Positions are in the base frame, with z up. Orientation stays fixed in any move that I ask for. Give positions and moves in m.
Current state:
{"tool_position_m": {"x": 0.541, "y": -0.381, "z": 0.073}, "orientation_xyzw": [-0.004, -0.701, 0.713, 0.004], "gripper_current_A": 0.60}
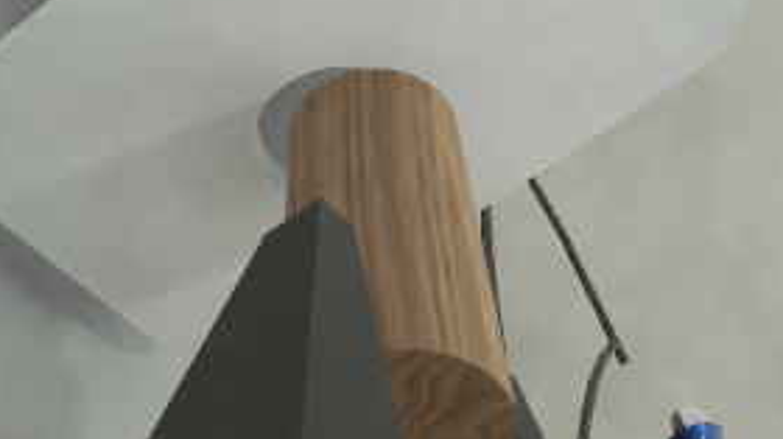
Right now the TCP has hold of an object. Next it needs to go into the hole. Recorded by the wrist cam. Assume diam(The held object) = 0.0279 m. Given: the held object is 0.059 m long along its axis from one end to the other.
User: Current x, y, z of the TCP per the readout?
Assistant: {"x": 0.541, "y": -0.381, "z": 0.073}
